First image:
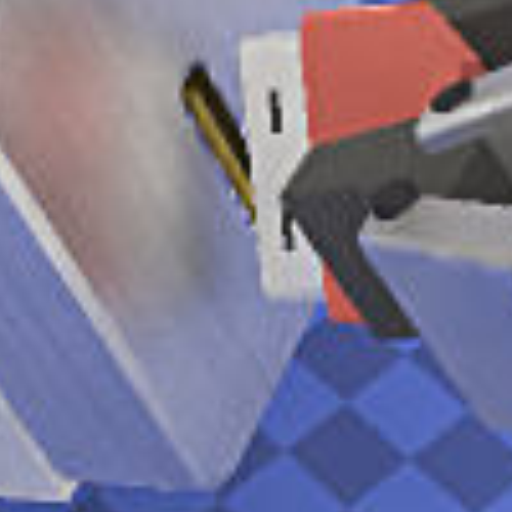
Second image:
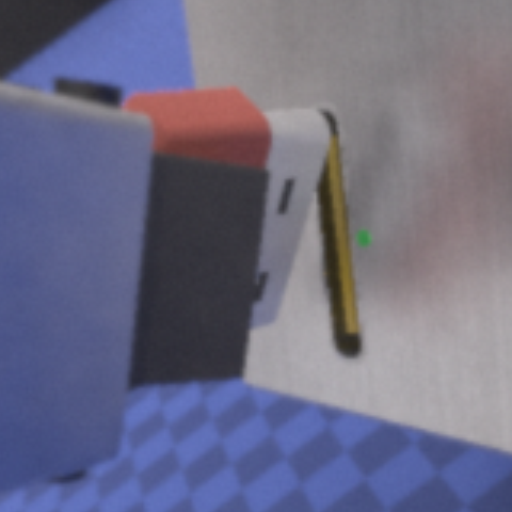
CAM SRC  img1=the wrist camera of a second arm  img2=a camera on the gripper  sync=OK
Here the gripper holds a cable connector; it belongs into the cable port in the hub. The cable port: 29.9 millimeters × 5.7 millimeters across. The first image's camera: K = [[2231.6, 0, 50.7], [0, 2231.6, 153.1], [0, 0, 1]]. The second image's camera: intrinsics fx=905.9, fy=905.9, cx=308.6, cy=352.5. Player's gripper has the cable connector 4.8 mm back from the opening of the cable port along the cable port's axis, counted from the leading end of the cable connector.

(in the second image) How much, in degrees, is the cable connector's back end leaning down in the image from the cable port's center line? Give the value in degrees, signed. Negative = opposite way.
0

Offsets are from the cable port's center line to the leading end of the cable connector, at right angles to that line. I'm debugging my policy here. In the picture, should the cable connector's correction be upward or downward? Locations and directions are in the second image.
Downward

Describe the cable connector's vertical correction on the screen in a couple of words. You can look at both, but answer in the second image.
Move it down

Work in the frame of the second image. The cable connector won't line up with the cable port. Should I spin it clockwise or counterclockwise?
Spin it 36° counterclockwise.

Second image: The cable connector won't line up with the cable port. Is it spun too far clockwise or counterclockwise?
It's spun 36° too far clockwise.

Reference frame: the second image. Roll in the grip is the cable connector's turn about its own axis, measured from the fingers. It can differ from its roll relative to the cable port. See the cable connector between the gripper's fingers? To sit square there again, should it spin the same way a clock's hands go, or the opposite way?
It should spin the opposite way to a clock's hands, by 30°.

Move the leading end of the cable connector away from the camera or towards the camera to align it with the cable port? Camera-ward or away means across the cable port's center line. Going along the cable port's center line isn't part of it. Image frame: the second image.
Towards

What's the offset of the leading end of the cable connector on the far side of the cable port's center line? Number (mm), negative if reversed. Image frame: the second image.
1.9
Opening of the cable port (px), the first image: (243, 170)
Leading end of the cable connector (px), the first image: (263, 168)
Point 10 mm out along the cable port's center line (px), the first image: (318, 168)
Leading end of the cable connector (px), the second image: (290, 224)
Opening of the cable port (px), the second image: (335, 237)
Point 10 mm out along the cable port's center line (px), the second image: (266, 250)
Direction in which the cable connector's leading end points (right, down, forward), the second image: [0.81, -0.22, 0.55]
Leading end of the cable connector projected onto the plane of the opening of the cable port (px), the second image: (322, 219)
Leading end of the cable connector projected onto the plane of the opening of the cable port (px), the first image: (227, 169)
